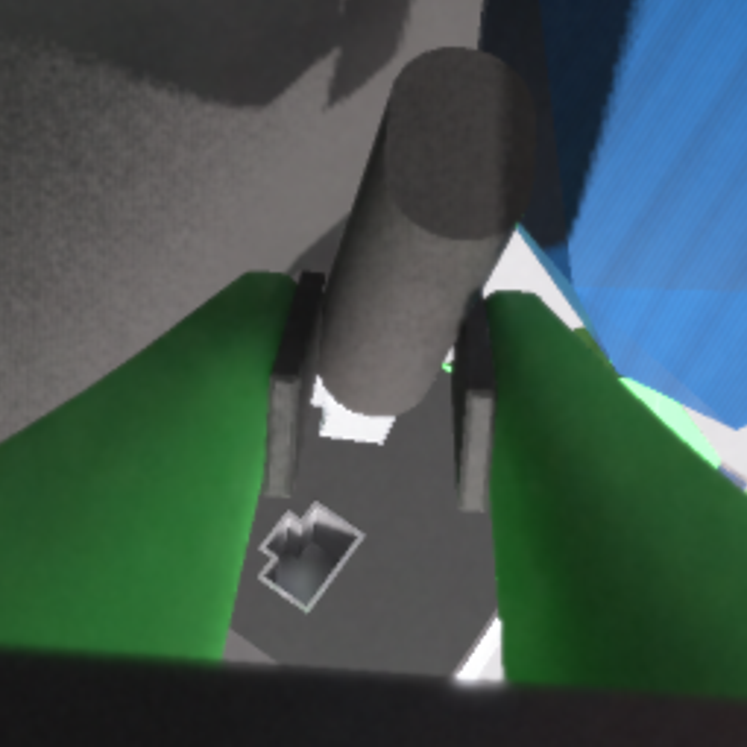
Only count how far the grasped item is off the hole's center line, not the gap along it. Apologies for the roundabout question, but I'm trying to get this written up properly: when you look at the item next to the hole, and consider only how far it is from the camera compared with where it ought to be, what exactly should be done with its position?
Move it closer to the camera

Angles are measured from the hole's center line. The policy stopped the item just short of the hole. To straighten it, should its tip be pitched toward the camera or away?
Its tip should be pitched toward the camera.

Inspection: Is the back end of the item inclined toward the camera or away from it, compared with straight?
The back end is inclined 1.8° toward the camera.

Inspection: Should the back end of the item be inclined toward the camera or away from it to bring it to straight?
The back end should be inclined 1.8° away from the camera.

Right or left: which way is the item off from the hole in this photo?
It's off to the right.

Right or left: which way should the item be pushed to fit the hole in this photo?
It should be pushed to the left.

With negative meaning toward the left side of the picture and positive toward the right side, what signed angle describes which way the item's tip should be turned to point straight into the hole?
+4.6°

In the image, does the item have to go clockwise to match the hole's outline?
Yes.

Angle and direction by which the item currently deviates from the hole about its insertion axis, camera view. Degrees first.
30.6° counterclockwise

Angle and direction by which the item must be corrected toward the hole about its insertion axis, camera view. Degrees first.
30.6° clockwise
